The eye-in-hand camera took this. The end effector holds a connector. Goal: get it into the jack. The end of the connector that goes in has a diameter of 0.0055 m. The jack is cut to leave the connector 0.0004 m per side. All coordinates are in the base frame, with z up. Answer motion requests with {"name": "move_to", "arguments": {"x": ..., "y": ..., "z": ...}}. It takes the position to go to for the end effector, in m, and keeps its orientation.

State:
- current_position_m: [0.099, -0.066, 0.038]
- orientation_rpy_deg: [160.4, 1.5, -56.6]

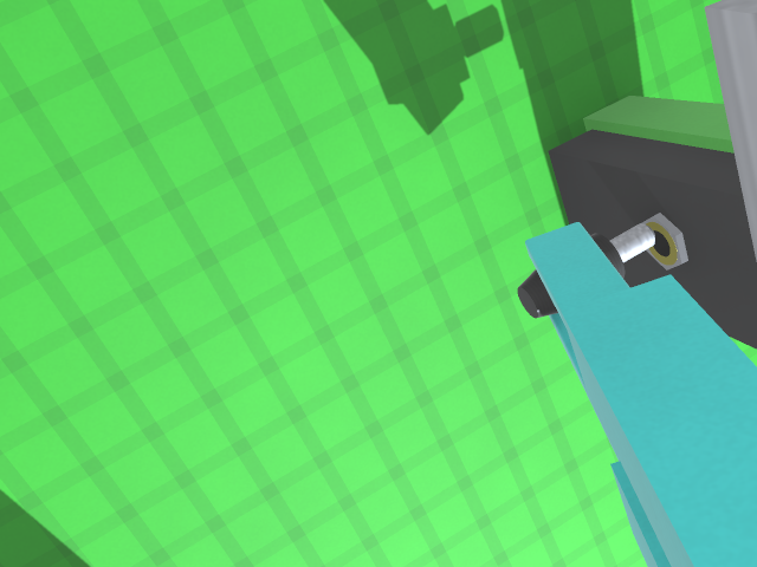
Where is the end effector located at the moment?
[0.099, -0.066, 0.038]
